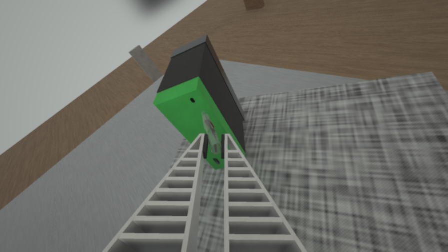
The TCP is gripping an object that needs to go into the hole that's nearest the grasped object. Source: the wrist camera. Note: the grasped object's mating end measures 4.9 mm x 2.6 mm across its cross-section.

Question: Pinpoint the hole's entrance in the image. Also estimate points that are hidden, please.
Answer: [192, 100]
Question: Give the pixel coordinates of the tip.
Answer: [203, 113]
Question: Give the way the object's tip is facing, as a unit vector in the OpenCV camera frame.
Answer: [-0.27, -0.51, 0.82]
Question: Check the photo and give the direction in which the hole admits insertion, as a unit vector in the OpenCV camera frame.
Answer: [0.00, -0.73, 0.68]
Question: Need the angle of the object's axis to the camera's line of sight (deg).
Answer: 29°
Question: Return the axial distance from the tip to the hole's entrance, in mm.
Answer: 9.8 mm
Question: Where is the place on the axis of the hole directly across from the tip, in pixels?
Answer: [191, 108]
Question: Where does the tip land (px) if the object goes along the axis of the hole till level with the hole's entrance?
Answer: [204, 105]
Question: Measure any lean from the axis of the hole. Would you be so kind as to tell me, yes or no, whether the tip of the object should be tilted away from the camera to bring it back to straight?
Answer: No
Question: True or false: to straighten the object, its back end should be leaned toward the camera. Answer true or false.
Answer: false
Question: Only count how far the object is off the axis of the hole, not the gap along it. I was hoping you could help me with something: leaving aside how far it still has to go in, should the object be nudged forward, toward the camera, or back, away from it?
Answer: forward
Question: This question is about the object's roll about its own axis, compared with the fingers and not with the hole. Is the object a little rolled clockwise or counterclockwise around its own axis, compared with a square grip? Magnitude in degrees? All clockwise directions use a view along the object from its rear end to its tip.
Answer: Can't tell exactly from this view: probably between 35° clockwise and 16° counterclockwise. I'd look again from closer, or from another side.
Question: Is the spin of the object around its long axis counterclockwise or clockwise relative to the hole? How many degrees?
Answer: Can't tell exactly from this view: somewhere between 43° clockwise and 9° counterclockwise. A closer look or another angle would help.
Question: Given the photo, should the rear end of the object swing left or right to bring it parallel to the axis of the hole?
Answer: Left
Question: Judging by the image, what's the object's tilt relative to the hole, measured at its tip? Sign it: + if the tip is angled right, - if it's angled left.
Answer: -12°
